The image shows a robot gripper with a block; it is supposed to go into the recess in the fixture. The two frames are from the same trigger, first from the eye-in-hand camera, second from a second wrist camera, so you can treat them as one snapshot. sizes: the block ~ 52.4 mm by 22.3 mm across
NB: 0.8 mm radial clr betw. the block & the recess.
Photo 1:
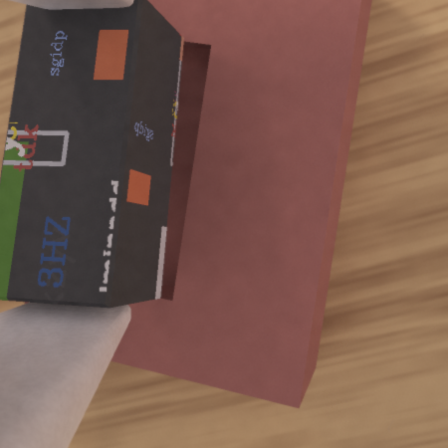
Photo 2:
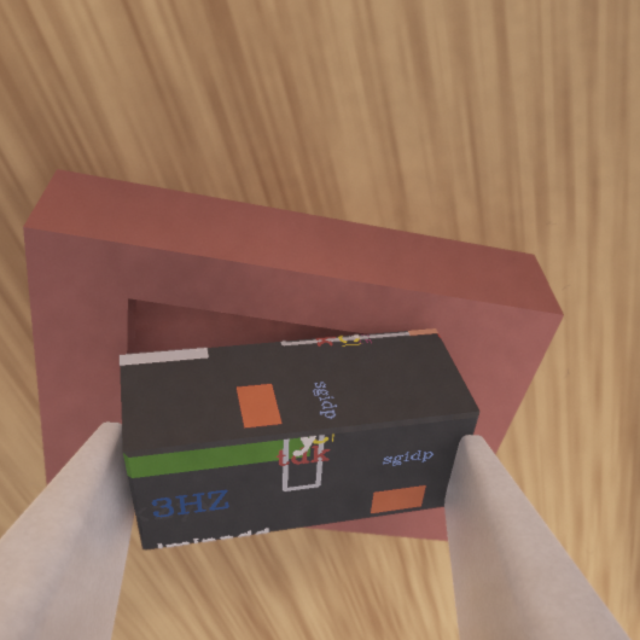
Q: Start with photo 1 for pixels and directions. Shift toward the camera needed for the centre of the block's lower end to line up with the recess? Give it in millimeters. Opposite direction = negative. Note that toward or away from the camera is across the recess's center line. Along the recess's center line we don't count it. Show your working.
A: Photo 1: leading end at (121, 161), recess at (139, 163)
Photo 2: leading end at (283, 389), recess at (280, 376)
Let g be the gap along the axis, d the offset away from photo 1's camera, and s the offset downward in photo 1
s ≈ -0.8 mm
In photo 1 it looks 3.4 mm out along the axis: 0.44 g + 0.9 d + 0.01 s = 3.4
In photo 2 it looks 2.3 mm out along the axis: 0.62 g - 0.78 d + 0.09 s = 2.3
Solving: g = 5.3 mm, d = 1.2 mm
Final answer: 1.2

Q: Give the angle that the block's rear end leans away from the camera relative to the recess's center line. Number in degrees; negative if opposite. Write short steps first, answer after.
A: Leading end at (121, 161)
20 mm back along its center line: (70, 143)
If it were straight, that would be at (65, 165)
The difference has a component of 5.4 px toward the camera
At about 5.28 px/mm, that's 5.4 / 5.28 = 1.0 mm
Its rear end leans asin(1.0 / 20) = 3° that way, so its leading end points away from the camera
Final answer: -3

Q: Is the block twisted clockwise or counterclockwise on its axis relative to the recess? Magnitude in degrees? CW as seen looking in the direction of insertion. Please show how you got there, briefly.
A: Across its leading end, its midline runs from (107, 291) to (134, 42)
Matched to the recess, that would run from (90, 288) to (150, 43)
So it's rolled about 8° counterclockwise
Final answer: 8° counterclockwise

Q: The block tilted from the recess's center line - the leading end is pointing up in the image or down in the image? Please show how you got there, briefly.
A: Leading end at (121, 161)
20 mm back along its center line: (70, 143)
If it were straight, that would be at (65, 165)
The difference has a component of 21.4 px up in the image
At about 5.83 px/mm, that's 21.4 / 5.83 = 3.7 mm
Its rear end leans asin(3.7 / 20) = 11° that way, so its leading end points down in the image
Final answer: Down
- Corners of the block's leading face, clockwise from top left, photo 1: (88, 42), (181, 41), (158, 294), (57, 287)
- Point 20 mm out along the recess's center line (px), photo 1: (89, 168)
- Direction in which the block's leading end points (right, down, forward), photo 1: [0.16, 0.21, 0.96]
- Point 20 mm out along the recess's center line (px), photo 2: (278, 454)
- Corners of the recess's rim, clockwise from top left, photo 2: (127, 298), (441, 345), (405, 441), (126, 407)
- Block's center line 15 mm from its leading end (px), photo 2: (300, 450)
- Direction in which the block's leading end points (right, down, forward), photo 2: [-0.24, -0.69, 0.68]
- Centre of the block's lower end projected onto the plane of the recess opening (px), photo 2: (284, 371)
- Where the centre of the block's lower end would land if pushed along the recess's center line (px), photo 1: (133, 160)

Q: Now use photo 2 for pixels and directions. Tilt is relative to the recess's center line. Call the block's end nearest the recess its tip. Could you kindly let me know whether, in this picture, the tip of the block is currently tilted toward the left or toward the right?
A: The tip is tilted toward the left.
